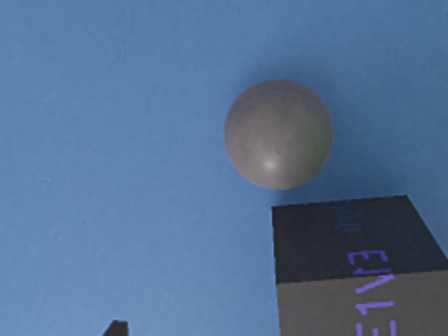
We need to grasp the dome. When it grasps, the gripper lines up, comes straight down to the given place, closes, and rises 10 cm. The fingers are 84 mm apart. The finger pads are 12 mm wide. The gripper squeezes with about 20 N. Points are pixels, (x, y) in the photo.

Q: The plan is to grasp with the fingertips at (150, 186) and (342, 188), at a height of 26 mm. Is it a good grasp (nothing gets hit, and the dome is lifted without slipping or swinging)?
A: No.
